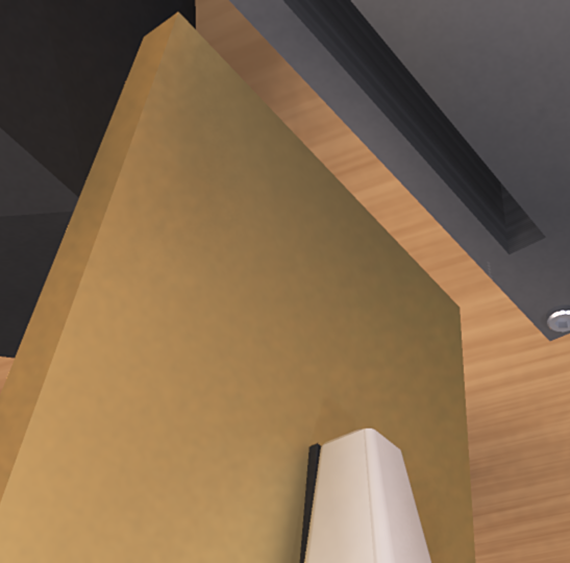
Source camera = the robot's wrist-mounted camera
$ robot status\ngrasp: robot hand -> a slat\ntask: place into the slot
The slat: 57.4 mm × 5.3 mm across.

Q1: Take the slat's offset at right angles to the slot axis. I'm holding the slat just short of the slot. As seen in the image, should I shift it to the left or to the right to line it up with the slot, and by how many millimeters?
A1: To the right, 14 mm

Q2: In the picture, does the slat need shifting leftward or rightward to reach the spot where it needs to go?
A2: It needs shifting rightward.

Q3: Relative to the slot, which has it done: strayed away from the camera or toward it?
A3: toward

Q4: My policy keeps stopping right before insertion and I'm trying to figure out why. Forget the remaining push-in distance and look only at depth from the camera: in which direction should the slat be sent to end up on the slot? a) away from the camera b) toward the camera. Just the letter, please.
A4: a

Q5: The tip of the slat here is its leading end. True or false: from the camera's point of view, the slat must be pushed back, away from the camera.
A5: True
